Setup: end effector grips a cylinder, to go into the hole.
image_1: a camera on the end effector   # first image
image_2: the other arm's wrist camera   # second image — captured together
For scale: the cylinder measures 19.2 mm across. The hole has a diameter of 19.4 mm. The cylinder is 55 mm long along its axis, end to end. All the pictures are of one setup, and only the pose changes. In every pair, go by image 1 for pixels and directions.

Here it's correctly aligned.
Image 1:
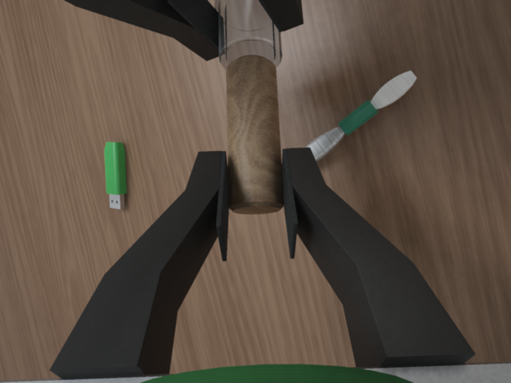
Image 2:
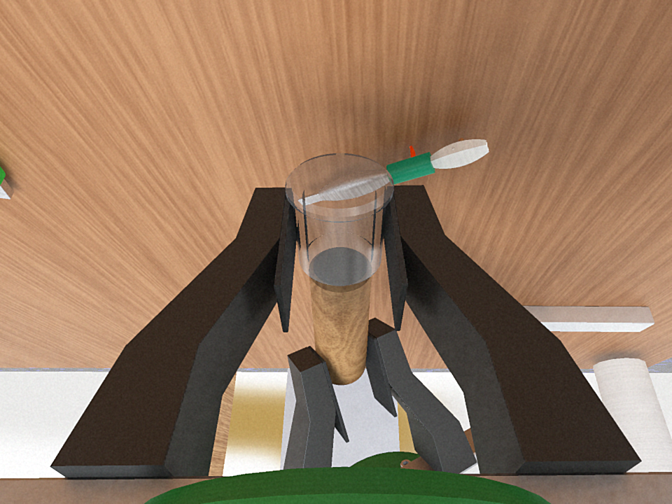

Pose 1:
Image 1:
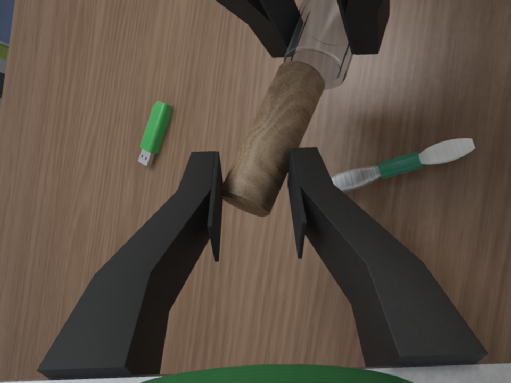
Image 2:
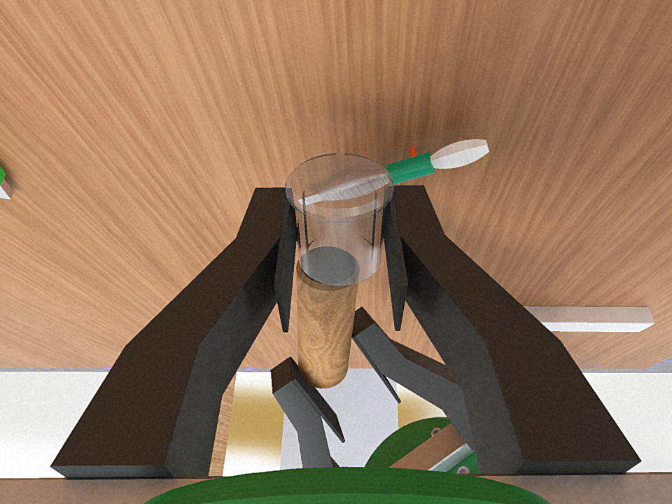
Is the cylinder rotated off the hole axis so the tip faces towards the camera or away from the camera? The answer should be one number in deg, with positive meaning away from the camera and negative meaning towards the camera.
0
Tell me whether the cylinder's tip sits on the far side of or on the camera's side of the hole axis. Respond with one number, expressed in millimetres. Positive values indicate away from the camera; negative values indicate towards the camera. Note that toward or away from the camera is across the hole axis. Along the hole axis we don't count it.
+1
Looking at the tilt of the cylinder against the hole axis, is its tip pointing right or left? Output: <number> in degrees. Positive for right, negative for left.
+4
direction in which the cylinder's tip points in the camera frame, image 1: [0.40, -0.89, 0.21]

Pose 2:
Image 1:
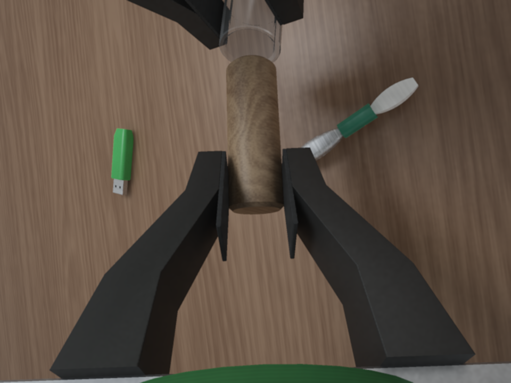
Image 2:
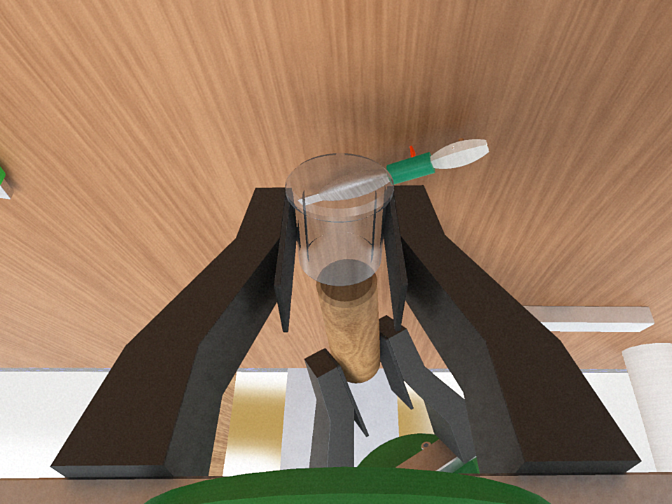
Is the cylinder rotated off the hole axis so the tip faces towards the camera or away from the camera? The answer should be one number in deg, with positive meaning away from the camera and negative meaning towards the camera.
-2
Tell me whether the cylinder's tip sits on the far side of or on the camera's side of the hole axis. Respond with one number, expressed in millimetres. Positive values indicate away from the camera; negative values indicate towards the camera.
-1
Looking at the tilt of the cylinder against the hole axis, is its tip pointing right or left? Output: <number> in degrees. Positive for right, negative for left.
-7
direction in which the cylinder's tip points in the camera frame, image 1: [-0.04, -0.97, 0.22]

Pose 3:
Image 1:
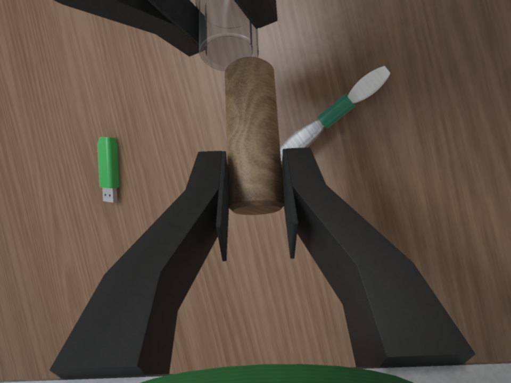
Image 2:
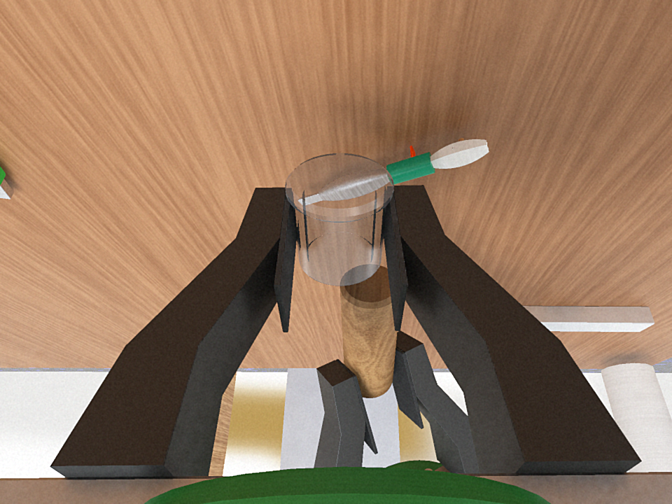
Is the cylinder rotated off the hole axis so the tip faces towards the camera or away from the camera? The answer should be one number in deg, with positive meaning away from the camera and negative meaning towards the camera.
+2
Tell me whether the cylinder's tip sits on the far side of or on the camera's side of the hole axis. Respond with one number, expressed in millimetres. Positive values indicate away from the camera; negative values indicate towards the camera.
-5
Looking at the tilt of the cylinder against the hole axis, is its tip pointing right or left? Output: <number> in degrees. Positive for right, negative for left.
-1
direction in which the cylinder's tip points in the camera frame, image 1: [-0.05, -0.97, 0.25]

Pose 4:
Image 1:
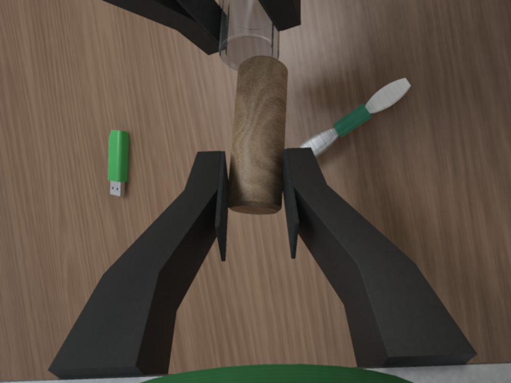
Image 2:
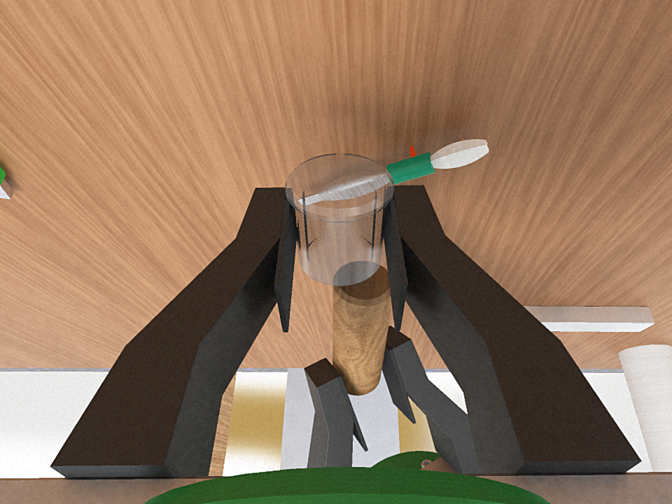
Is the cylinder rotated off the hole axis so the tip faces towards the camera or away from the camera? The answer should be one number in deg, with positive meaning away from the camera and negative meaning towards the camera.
0
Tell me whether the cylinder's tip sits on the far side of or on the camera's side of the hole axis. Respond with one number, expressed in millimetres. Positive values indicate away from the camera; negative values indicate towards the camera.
-4
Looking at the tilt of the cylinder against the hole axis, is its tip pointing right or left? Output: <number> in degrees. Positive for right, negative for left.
+1
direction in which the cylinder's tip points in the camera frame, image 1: [0.06, -0.97, 0.23]

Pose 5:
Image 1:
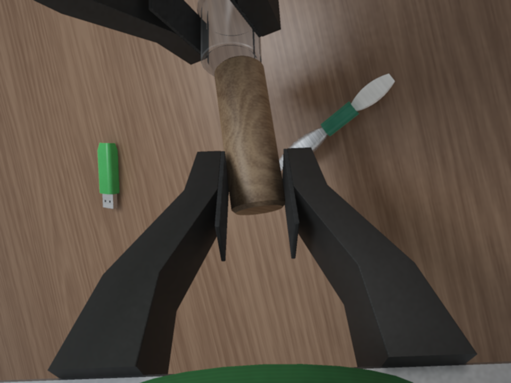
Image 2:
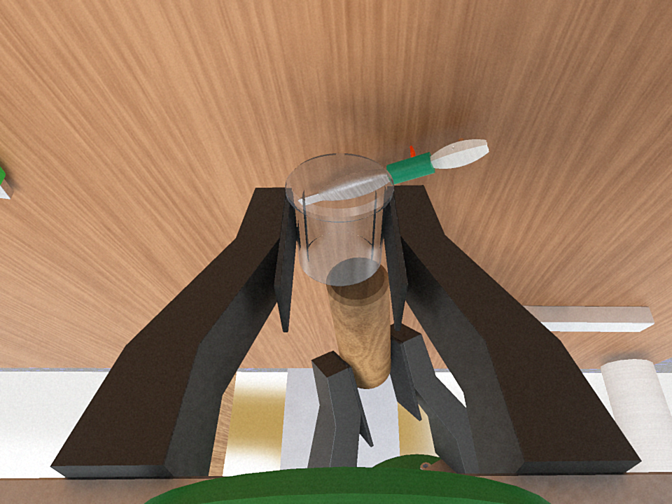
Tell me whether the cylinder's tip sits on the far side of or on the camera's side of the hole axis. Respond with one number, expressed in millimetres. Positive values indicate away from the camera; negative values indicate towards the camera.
-5
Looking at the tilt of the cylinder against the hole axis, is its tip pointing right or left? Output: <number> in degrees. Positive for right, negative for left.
-6
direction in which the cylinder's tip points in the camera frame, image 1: [-0.14, -0.97, 0.22]
